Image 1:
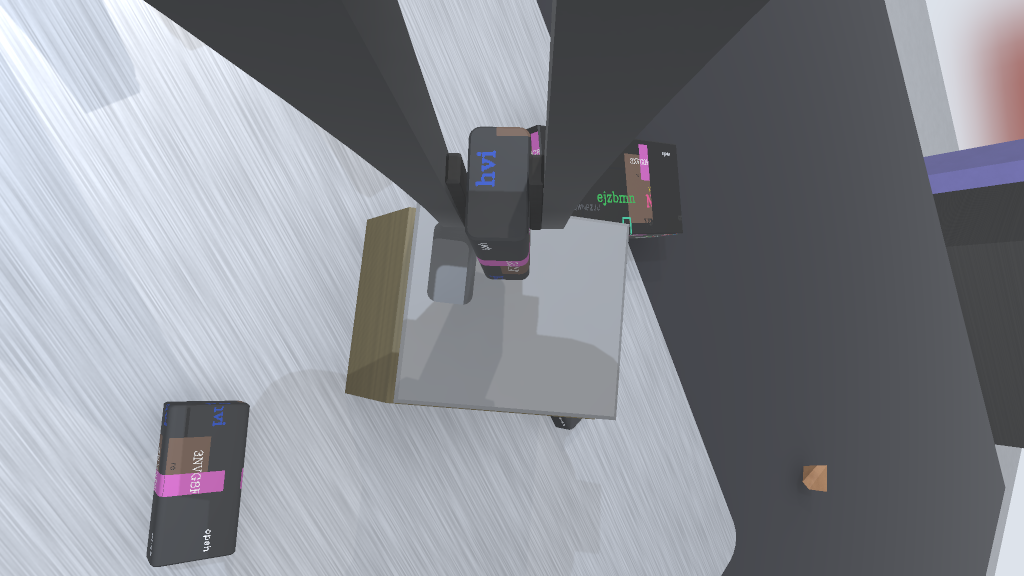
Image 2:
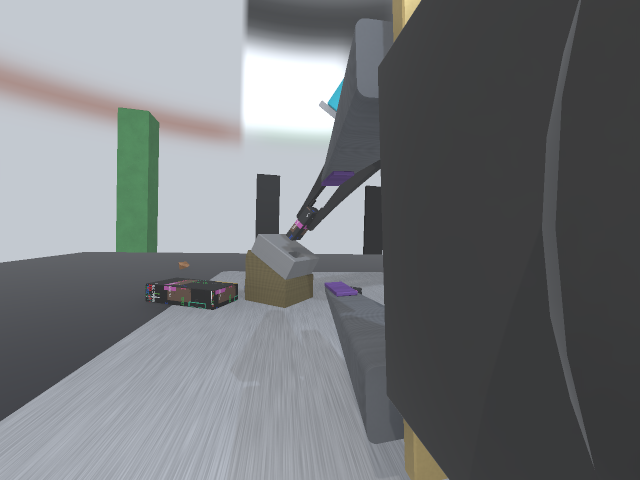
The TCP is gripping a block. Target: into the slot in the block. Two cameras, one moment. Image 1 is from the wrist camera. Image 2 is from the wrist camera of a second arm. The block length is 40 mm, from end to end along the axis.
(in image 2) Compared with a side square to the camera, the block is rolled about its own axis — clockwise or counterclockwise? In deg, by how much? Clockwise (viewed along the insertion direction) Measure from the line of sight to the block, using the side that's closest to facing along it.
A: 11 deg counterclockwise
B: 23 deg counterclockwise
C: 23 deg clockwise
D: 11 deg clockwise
C
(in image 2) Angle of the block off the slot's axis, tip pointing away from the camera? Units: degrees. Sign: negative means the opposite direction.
7
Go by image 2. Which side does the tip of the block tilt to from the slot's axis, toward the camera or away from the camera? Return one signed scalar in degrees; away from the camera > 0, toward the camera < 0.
7
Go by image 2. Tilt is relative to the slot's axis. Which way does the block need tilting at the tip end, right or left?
Right
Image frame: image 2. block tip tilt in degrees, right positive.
-11
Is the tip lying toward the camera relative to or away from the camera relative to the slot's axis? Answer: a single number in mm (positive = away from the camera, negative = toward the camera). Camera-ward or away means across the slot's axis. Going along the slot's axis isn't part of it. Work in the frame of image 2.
1.4
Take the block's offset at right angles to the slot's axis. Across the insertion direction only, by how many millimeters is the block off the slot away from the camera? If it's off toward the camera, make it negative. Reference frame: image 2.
+1.4 mm
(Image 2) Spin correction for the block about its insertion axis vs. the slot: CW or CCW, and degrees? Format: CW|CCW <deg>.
CW 4
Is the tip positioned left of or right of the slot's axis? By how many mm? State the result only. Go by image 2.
left, 11.9 mm
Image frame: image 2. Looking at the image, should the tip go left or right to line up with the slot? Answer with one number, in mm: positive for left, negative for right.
-11.9
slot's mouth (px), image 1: [453, 262]
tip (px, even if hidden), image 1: [507, 238]
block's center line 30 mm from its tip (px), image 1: [501, 199]
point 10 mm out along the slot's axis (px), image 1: [456, 256]
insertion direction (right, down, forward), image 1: [-0.19, 0.11, 0.98]
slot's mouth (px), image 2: [296, 254]
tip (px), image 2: [293, 237]
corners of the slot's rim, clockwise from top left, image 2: [287, 252], [298, 251], [305, 256], [294, 258]
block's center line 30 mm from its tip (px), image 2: [308, 217]
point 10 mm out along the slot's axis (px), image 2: [300, 247]
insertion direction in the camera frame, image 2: [-0.44, 0.86, 0.25]
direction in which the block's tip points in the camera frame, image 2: [-0.59, 0.73, 0.35]
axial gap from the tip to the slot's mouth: 16.2 mm
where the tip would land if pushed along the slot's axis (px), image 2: [287, 249]
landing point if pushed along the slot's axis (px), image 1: [496, 250]
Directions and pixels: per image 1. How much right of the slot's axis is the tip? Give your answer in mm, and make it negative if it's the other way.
11.4
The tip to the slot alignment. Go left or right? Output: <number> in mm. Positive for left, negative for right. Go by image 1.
11.4
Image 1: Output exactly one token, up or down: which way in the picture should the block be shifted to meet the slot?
down
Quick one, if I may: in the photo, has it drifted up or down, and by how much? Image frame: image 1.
Up, 3.7 mm
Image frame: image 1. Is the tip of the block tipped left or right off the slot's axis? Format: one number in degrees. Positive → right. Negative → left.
13
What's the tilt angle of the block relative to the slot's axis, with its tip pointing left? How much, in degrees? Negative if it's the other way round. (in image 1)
-13
